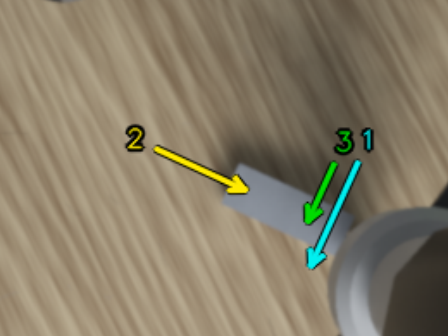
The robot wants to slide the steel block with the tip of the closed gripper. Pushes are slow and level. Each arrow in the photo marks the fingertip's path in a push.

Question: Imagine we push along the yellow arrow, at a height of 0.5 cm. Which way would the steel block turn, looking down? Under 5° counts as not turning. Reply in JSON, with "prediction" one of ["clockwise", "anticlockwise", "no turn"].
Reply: {"prediction": "no turn"}

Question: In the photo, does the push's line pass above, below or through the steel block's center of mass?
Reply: Through it

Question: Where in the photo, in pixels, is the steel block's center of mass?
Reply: (287, 210)

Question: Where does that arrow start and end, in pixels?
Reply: From (156, 149) to (244, 189)
